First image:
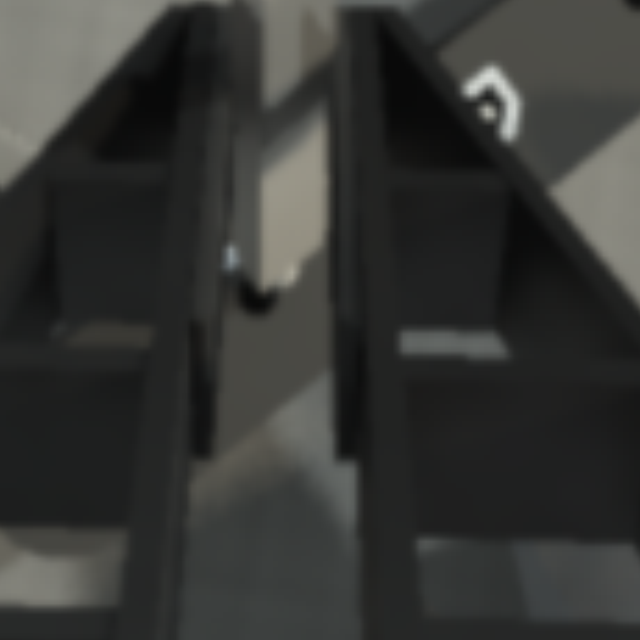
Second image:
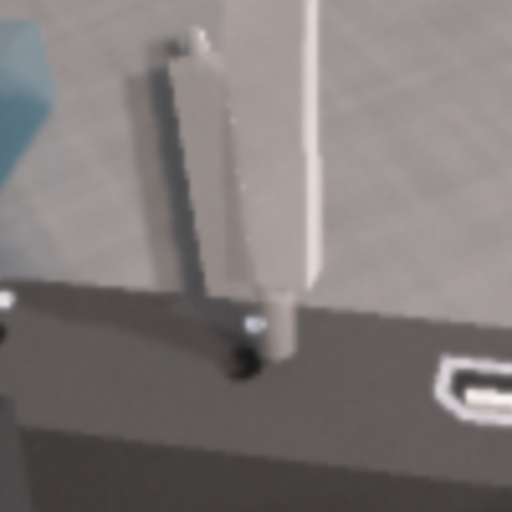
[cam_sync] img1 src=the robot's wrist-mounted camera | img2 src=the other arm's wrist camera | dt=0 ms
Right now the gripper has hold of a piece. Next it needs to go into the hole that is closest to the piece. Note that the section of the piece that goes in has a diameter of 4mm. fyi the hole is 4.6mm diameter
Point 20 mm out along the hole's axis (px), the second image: [210, 208]
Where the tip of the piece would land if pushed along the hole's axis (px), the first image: [275, 269]
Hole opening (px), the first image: [257, 295]
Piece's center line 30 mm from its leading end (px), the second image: [270, 53]
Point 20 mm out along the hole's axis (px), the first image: [287, 300]
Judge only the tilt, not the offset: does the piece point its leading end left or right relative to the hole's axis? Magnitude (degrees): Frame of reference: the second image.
Left, 8 degrees
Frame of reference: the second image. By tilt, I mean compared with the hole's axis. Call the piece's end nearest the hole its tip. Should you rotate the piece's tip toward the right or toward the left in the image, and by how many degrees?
Toward the right, 8°
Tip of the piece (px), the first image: [278, 269]
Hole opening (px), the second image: [241, 363]
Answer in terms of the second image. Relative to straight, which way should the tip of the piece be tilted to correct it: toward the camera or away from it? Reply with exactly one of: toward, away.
away
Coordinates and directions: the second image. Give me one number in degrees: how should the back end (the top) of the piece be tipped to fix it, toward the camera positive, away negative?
+14°
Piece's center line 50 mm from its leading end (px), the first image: [281, 113]
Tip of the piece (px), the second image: [274, 349]
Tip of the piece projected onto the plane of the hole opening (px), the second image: [276, 360]
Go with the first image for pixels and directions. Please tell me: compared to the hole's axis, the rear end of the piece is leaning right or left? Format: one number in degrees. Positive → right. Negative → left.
-8
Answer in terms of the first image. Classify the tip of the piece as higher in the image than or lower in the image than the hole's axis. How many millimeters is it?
Higher, 3 mm
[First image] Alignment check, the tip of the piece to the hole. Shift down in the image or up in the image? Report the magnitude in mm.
Down, 3 mm
